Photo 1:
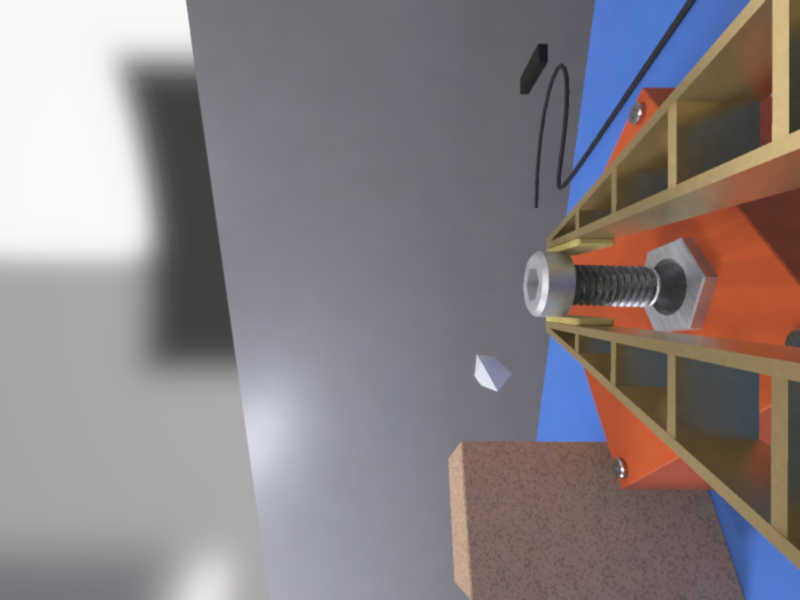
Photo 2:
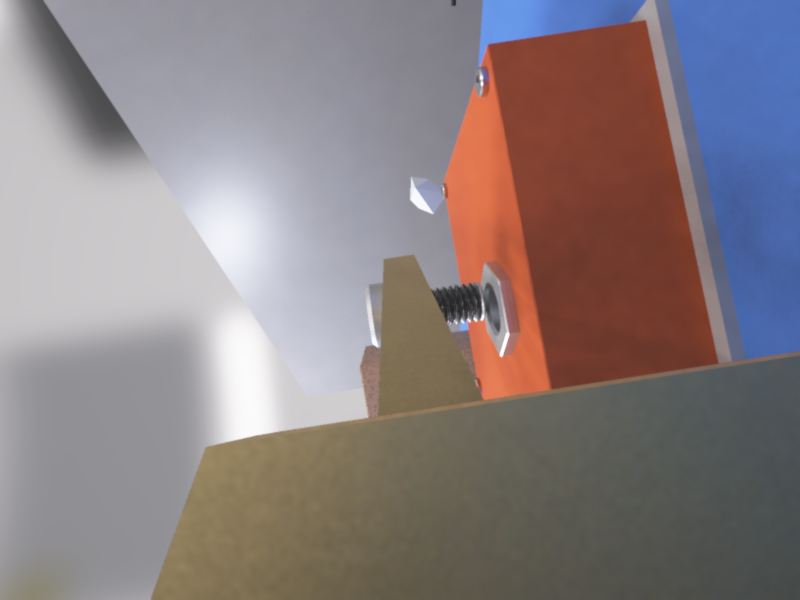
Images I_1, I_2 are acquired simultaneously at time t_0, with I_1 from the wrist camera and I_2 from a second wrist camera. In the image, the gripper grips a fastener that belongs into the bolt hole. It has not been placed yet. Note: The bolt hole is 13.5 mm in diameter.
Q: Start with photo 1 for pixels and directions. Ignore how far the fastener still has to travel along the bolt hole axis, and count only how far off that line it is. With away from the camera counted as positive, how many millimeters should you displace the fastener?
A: -4.7 mm

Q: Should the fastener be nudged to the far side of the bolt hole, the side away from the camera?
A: No
